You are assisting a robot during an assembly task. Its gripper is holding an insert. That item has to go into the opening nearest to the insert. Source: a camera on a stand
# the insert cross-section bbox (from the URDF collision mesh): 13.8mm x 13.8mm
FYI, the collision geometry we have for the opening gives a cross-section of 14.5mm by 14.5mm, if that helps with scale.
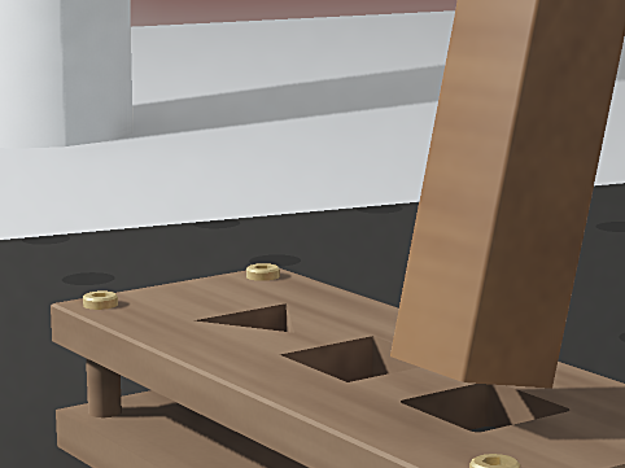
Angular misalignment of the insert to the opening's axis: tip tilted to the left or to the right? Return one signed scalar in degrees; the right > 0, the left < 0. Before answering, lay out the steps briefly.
Tip at (470, 371)
30 mm back along its center line: (521, 113)
If it were straight, that would be at (475, 113)
The difference has a component of 45.8 px to the right
At about 9.13 px/mm, that's 45.8 / 9.13 = 5.0 mm
Its tail end leans asin(5.0 / 30) = 10° that way, so its tip points to the left
=> -10

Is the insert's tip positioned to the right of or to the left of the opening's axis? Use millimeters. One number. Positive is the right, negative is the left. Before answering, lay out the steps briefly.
Tip at (470, 371), opening at (484, 405)
Gap along the axis ≈ 4.9 mm
Pushed straight in, it lands at (469, 412)
Its miss has a component of 14.3 px to the left
Scale that way ≈ 8.7 px/mm
Offset = 14.3 / 8.7 = 1.6 mm
=> -1.6

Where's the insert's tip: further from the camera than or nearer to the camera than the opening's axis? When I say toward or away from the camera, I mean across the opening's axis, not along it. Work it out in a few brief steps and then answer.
Tip at (470, 371), opening at (484, 405)
Gap along the axis ≈ 4.9 mm
Pushed straight in, it lands at (469, 412)
Its miss has a component of 7.1 px nearer to the camera
Scale that way ≈ 2.65 px/mm
Offset = 7.1 / 2.65 = 2.7 mm
=> nearer

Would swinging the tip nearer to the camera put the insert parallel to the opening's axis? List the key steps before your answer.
If it were straight, the insert would be seen about 73° from end-on
It's seen about 82° from end-on
Its tail end leans 82 - 73 = 9° further from the camera, so its tip points nearer to the camera
=> no

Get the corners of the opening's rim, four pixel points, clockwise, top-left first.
(396, 401), (491, 380), (573, 410), (476, 433)

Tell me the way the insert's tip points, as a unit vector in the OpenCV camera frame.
[-0.16, 0.97, 0.17]

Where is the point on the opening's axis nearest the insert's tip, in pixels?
(484, 365)

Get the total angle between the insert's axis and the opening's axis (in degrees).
13
